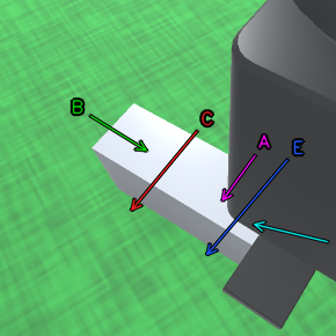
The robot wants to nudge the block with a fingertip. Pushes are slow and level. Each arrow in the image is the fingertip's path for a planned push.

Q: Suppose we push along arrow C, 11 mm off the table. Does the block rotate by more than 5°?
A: Yes
